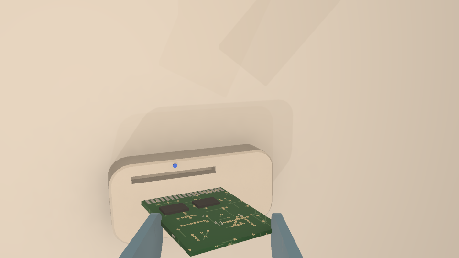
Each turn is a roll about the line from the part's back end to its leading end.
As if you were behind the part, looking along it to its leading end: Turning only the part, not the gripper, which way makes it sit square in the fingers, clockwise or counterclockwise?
Counterclockwise
